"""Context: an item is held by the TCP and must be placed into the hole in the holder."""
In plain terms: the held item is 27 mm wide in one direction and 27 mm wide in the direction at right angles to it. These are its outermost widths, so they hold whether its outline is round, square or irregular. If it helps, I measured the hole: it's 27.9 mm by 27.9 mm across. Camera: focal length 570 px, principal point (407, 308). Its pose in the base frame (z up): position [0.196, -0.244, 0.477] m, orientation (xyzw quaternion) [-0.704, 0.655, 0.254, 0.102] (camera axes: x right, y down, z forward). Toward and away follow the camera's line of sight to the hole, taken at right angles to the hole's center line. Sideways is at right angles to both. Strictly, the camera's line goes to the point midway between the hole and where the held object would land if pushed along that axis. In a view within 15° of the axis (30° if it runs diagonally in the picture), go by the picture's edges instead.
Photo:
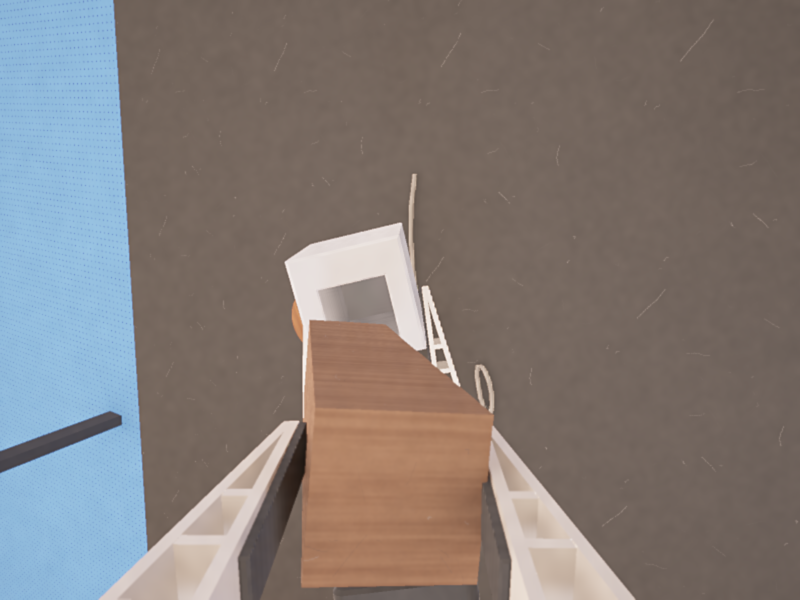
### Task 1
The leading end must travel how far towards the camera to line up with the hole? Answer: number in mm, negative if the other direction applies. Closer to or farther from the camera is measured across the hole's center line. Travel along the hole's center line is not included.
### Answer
+8.8

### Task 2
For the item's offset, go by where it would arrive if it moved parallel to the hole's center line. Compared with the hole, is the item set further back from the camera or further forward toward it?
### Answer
Further back

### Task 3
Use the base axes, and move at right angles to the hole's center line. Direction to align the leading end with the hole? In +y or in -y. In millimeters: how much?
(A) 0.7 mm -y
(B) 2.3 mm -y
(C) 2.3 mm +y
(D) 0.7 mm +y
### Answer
B

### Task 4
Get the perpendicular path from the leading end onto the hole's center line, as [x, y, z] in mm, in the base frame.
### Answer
[8.4, -2.3, -1.3]

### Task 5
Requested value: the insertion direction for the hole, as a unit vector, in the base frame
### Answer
[0.00, 0.49, -0.87]

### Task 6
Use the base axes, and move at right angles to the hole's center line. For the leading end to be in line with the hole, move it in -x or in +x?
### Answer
+x

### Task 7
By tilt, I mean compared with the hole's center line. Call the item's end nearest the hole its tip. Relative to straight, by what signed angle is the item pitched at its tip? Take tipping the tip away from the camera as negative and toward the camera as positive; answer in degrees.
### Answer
-11.0°

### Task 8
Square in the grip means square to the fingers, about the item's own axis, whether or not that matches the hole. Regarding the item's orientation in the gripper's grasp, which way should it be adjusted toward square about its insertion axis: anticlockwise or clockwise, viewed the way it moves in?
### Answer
Anticlockwise

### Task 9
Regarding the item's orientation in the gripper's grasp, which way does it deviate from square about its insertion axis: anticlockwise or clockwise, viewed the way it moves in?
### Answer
Clockwise

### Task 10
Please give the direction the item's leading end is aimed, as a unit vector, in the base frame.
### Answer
[-0.14, 0.63, -0.76]

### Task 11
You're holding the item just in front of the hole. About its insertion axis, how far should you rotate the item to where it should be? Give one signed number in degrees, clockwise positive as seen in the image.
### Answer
-19.1°

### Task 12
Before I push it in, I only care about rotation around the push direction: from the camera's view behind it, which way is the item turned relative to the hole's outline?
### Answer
Clockwise

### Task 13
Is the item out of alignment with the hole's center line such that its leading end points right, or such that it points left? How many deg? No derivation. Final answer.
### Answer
Left, 7.1°

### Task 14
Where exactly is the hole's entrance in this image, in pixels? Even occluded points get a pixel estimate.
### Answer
(359, 315)

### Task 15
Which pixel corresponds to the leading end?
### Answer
(344, 359)

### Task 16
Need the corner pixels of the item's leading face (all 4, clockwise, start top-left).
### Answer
(309, 319), (385, 324), (379, 398), (303, 395)

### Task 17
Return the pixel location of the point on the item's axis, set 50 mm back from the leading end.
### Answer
(357, 392)

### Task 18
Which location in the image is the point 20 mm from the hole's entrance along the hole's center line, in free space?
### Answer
(355, 328)

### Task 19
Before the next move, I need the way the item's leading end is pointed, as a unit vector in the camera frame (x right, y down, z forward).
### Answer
[-0.18, -0.09, 0.98]

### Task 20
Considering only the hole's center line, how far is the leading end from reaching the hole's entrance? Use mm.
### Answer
Hard to tell when looking along the axis: about 25 to 49 mm. A side view would settle it.

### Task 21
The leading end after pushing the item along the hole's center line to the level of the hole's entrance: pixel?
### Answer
(353, 335)

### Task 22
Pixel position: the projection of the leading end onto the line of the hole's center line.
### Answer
(352, 337)

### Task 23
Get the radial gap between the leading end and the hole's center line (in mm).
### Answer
8.8 mm
